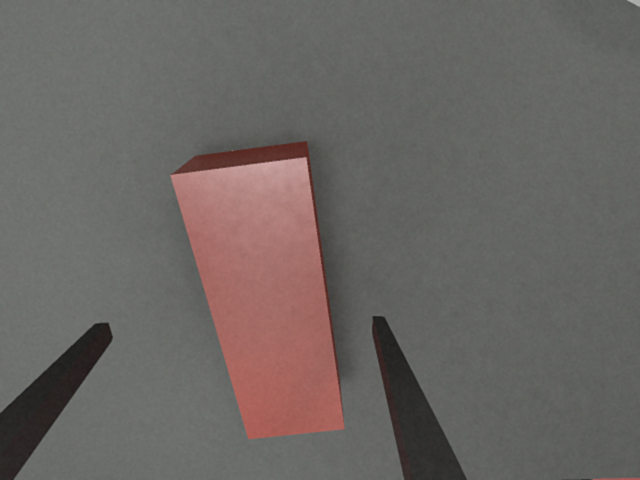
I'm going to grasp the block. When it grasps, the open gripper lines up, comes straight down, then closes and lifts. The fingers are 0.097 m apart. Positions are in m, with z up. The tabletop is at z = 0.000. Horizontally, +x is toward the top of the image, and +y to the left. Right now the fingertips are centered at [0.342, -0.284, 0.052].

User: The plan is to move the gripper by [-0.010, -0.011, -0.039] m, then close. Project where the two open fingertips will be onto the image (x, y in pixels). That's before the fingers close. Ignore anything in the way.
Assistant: [178, 295] and [383, 290]

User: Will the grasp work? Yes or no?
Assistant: Yes

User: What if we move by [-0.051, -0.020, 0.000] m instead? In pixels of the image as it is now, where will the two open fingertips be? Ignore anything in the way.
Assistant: [185, 426] and [412, 419]
